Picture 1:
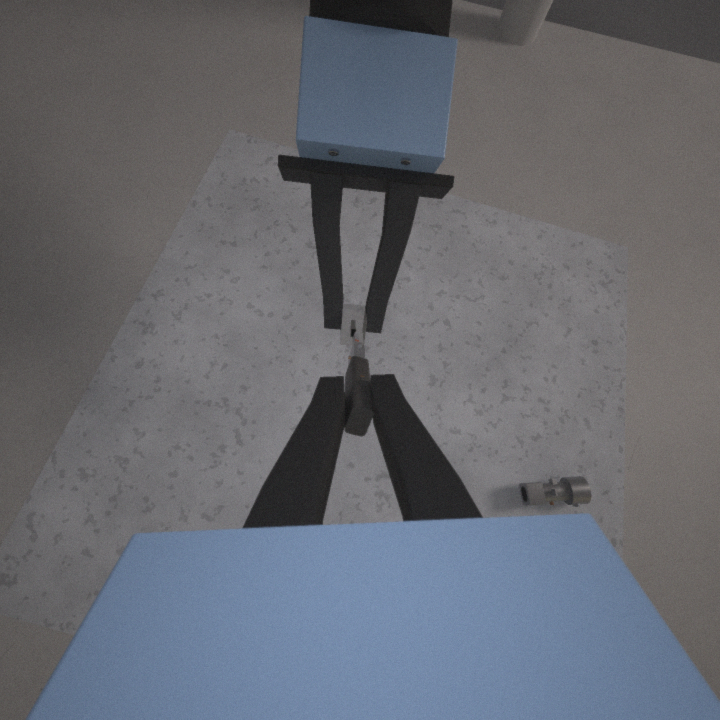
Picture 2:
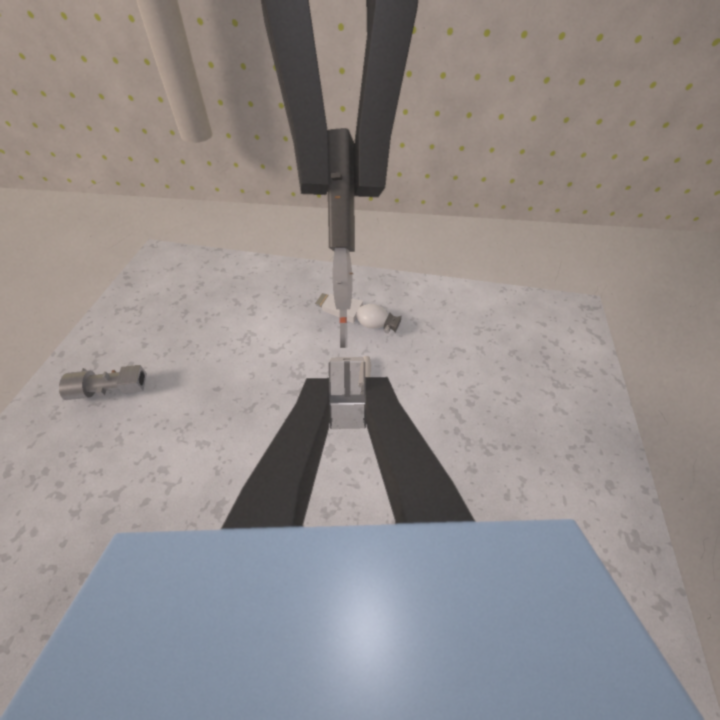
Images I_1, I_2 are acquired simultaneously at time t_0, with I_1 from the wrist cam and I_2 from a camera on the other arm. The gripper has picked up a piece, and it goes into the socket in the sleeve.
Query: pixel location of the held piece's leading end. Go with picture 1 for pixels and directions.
(355, 335)

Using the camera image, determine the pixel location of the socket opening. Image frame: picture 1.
(353, 333)

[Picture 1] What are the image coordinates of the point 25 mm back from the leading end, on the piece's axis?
(356, 358)

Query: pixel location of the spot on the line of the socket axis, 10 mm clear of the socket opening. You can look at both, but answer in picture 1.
(353, 341)

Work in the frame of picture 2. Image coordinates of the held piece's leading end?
(343, 347)

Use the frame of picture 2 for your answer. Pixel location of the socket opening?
(346, 359)

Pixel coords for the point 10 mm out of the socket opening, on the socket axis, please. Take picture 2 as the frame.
(346, 331)

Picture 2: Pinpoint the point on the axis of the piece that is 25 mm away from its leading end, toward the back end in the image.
(342, 276)

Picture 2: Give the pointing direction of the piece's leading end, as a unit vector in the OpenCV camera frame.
[0.01, 0.99, 0.11]

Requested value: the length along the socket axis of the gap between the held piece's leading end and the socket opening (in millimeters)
4.2 mm

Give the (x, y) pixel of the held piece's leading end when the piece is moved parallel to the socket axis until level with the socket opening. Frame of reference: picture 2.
(344, 359)

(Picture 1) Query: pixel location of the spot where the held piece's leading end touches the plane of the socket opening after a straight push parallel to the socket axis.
(355, 332)

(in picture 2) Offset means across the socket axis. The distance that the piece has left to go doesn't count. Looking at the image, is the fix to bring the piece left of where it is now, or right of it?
The fix is to bring it right.

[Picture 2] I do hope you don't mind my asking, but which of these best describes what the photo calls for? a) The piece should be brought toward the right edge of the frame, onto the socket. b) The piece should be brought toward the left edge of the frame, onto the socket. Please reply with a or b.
a

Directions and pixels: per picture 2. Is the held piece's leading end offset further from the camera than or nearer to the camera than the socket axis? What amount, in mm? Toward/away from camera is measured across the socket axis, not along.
Nearer, 0.5 mm

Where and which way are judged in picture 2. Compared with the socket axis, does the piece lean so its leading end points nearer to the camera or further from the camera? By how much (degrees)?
0 degrees

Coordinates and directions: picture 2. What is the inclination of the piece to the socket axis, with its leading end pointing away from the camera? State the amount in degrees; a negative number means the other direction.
0

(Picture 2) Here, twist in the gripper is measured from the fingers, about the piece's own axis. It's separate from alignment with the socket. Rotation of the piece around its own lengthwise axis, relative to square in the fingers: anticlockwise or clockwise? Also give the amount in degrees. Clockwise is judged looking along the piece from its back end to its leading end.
Can't tell exactly from this view: somewhere between 33 degrees clockwise and 2 degrees anticlockwise. I'd look again from closer, or from another side.

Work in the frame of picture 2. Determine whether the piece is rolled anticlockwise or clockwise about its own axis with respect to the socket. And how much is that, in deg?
Unclear from this view: somewhere between 23 degrees clockwise and 11 degrees anticlockwise. I'd look again from closer, or from another side.
